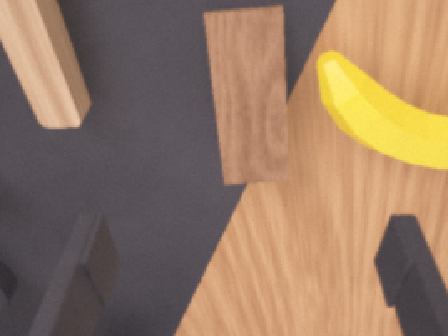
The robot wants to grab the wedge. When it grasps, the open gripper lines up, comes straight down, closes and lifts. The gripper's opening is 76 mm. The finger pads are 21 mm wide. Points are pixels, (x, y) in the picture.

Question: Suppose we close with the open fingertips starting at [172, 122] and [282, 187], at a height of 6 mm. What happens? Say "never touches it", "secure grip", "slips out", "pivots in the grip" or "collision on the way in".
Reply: slips out
